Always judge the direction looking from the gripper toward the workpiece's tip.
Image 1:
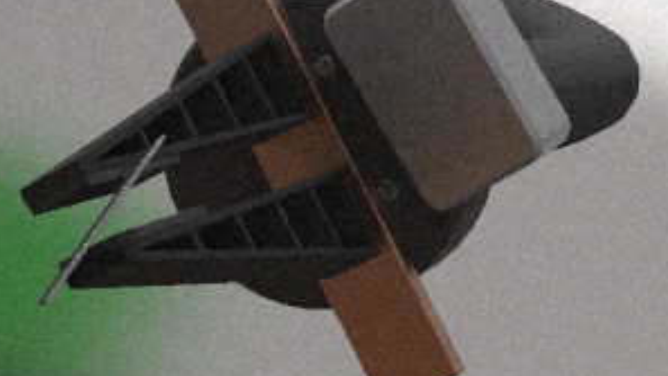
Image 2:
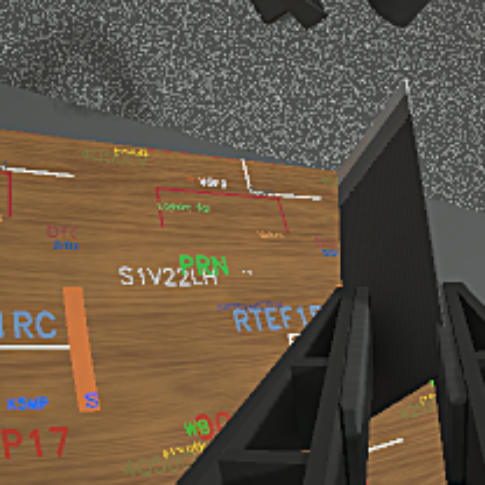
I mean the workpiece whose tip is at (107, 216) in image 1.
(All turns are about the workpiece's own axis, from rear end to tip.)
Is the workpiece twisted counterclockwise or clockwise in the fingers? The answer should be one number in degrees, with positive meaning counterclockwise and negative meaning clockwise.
-32

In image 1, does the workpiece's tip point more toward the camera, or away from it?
Toward

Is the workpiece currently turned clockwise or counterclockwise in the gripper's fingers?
Clockwise
